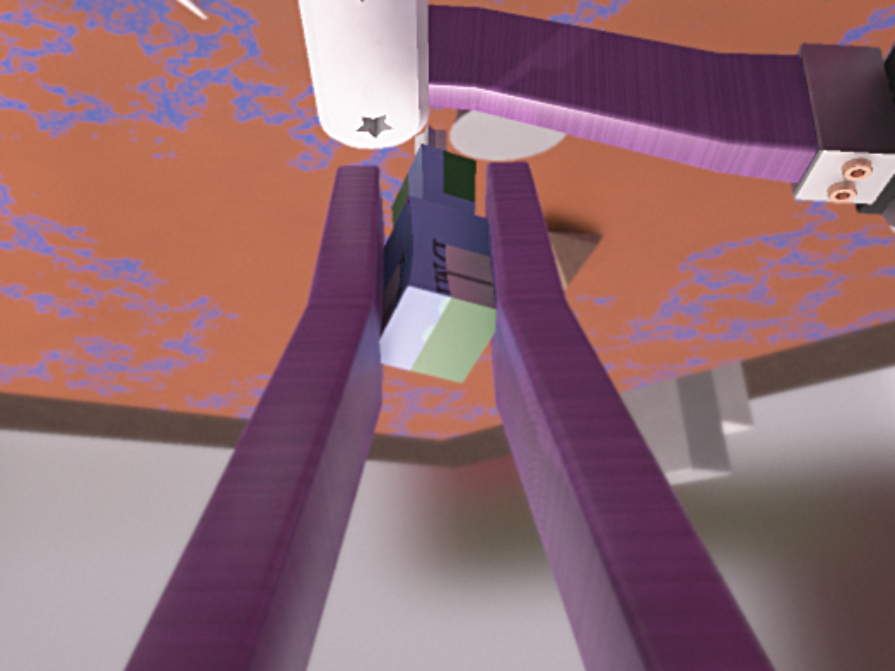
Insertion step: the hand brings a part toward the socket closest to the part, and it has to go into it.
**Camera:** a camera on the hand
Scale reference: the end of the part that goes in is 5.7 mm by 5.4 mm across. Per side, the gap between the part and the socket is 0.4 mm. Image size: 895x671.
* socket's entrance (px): (374, 126)
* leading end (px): (431, 136)
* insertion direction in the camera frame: [-0.08, -0.84, 0.54]
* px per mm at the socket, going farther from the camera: 3.6
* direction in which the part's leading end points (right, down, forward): [-0.01, -0.65, 0.76]
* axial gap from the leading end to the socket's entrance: 3 mm
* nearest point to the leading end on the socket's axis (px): (375, 138)
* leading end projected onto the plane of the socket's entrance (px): (430, 124)
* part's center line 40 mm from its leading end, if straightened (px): (453, 343)

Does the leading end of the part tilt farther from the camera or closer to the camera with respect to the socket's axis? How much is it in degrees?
farther, 17°

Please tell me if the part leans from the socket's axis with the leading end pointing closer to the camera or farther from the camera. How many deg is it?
farther, 17°

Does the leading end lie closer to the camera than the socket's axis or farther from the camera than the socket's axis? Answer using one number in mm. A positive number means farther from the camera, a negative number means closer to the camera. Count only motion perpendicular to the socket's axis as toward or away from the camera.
1

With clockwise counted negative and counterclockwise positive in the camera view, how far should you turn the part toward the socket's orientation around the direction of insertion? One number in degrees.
+22°

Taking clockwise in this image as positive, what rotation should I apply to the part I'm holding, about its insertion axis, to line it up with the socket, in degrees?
-22°

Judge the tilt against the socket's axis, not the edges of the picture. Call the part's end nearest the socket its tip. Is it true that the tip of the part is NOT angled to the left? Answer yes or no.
yes

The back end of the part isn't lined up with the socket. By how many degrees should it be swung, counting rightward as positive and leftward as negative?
+3°
